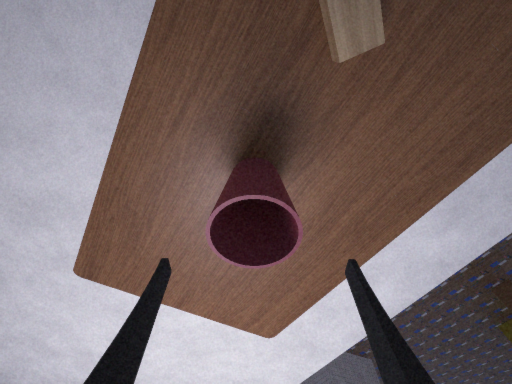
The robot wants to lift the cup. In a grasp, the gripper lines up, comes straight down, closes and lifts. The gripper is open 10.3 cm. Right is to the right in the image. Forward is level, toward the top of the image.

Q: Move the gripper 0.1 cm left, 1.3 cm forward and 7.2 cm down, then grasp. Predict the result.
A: It slips out as the fingers close.
